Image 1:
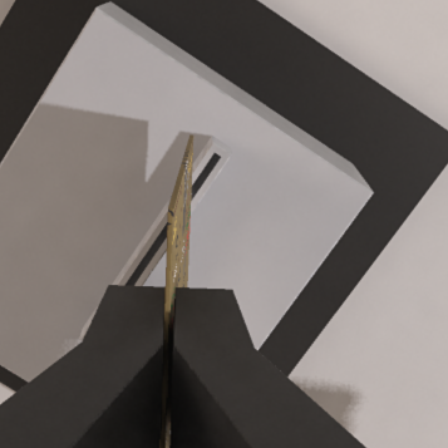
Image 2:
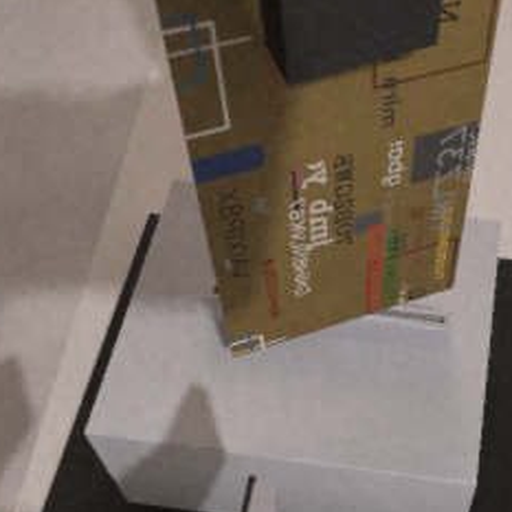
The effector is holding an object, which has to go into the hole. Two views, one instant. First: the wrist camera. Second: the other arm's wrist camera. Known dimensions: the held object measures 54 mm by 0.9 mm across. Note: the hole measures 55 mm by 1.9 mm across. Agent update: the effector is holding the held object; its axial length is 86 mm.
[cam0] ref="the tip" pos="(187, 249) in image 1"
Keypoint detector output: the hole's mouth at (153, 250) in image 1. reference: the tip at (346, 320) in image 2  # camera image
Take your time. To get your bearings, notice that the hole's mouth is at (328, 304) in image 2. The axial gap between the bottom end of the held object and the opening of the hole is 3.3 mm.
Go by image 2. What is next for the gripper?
Turn the object 31° clockwise, as seen from its rear end. Move the object 0.0039 m left and 0.0072 m to the far side. Then slide it straight in.
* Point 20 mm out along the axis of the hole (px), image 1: (149, 273)
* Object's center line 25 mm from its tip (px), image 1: (182, 277)
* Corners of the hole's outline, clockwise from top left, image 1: (213, 153), (220, 158), (96, 340), (89, 336)
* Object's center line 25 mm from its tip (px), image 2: (345, 241)
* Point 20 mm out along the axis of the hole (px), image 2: (325, 246)
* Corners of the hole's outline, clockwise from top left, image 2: (216, 287), (443, 316), (442, 322), (214, 293)
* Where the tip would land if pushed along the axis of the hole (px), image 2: (346, 329)
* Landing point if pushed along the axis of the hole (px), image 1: (187, 246)
